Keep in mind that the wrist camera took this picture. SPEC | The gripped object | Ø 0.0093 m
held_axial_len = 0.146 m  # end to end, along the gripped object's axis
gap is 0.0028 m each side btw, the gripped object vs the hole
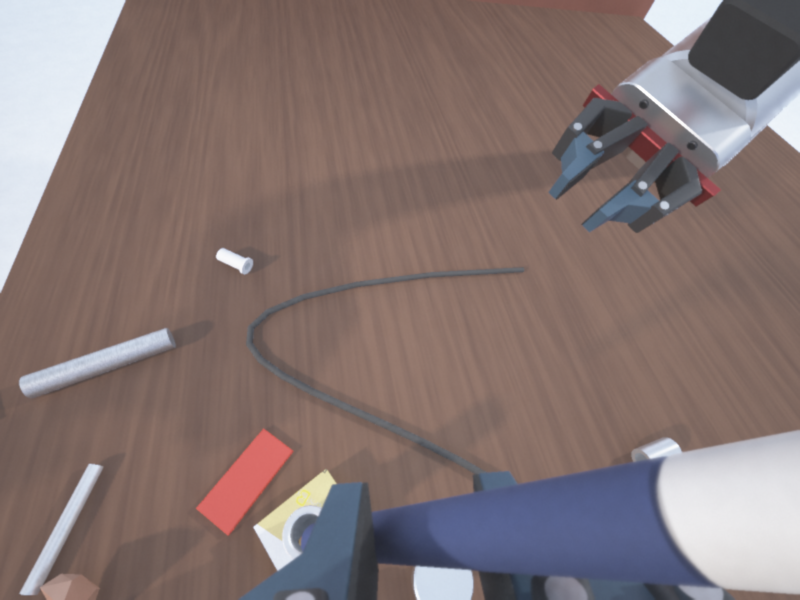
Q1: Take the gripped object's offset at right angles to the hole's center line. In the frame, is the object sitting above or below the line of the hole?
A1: Below
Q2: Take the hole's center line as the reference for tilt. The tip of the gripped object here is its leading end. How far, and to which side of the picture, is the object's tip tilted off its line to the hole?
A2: 19° to the left
